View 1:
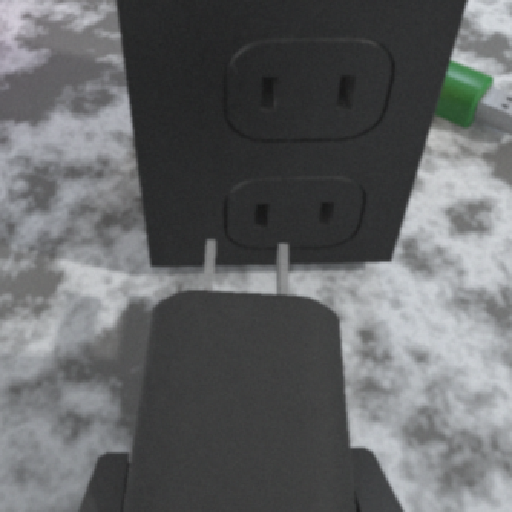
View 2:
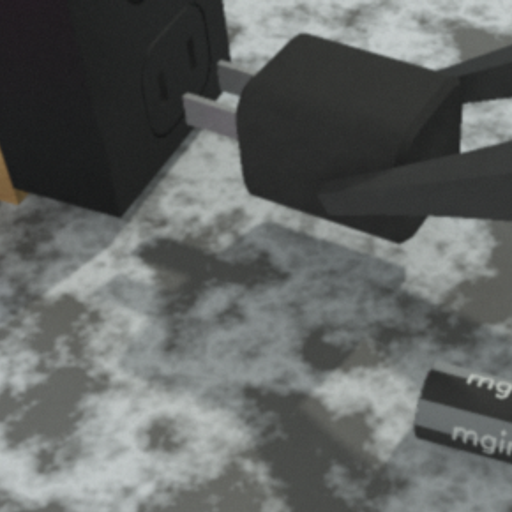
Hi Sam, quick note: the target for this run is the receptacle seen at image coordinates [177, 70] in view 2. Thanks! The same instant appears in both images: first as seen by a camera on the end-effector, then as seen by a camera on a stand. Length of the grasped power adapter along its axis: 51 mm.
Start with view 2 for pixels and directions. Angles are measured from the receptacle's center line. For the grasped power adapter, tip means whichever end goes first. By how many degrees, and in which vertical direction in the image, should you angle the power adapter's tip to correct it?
3° down

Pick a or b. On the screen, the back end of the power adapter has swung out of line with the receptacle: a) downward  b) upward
a

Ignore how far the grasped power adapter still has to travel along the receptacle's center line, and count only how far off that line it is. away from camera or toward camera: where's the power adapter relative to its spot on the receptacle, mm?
toward camera, 10.7 mm

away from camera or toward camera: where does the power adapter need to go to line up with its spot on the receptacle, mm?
away from camera, 10.7 mm

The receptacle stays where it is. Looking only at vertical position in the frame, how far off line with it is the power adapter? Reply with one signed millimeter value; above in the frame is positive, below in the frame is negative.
-2.8 mm

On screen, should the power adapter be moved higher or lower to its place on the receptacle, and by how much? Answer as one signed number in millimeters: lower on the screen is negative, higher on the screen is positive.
+2.8 mm

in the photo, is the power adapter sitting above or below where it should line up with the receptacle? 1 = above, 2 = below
2

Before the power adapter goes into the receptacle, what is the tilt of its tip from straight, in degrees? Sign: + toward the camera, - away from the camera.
-3°
